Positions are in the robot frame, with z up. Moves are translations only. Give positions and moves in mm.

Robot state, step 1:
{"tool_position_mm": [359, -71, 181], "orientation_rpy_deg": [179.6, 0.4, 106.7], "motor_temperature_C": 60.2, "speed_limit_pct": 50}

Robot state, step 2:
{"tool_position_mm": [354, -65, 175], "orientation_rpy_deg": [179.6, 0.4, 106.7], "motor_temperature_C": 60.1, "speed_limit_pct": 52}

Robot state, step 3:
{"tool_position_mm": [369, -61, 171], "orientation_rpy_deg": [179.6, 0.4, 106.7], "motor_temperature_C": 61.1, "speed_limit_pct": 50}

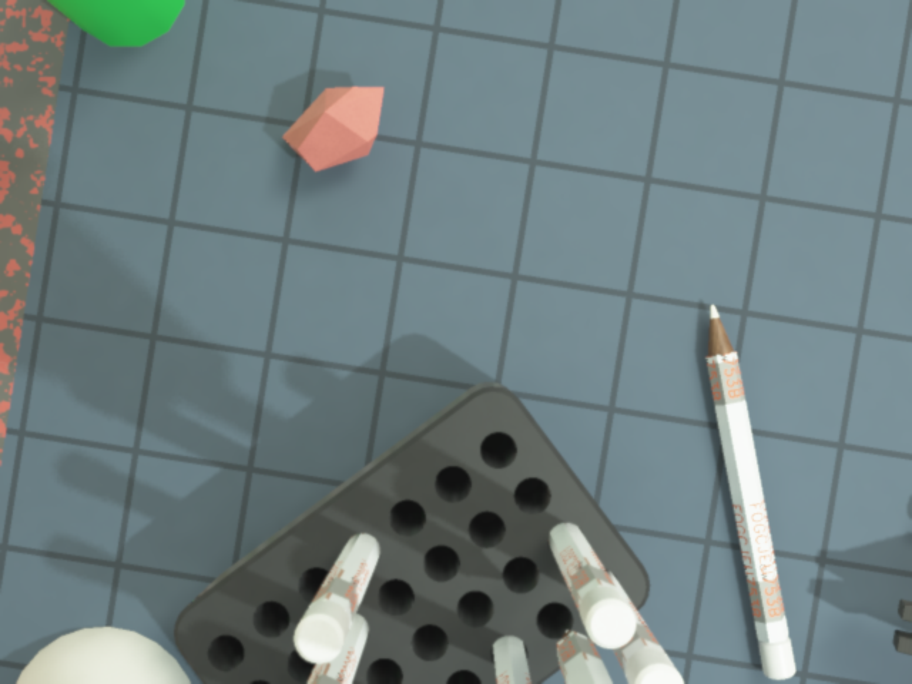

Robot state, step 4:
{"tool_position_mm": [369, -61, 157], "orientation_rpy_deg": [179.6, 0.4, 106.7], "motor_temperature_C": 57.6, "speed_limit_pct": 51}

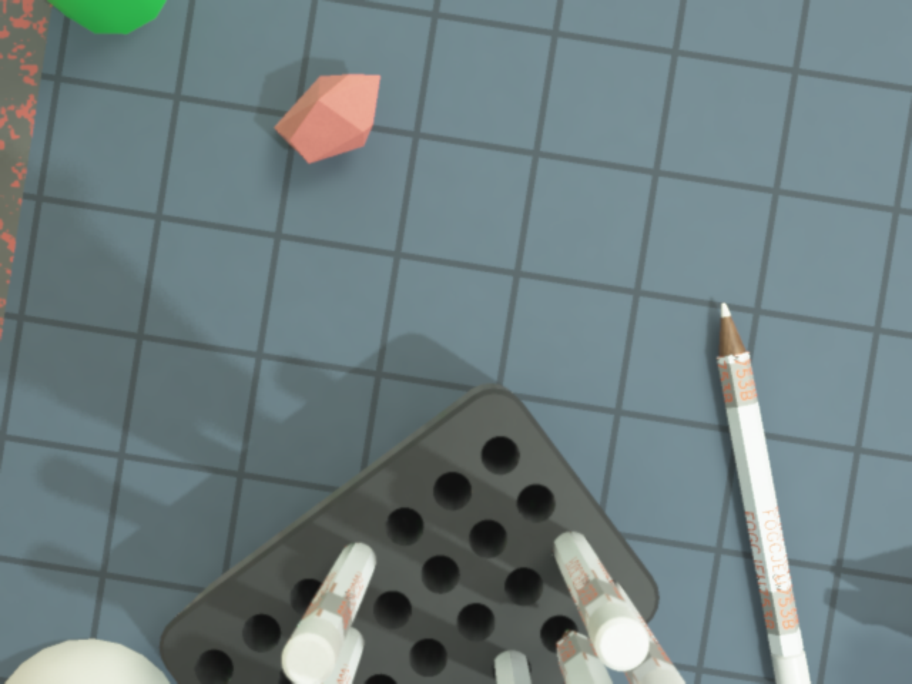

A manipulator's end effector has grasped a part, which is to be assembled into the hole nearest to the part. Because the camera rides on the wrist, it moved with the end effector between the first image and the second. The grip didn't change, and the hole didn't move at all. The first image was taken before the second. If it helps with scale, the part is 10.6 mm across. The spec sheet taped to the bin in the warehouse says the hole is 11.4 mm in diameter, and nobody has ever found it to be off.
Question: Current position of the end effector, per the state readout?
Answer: [369, -61, 157]
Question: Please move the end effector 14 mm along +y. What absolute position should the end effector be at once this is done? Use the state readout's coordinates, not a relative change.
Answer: [369, -47, 157]
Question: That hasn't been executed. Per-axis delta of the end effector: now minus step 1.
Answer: [10, 10, -24]
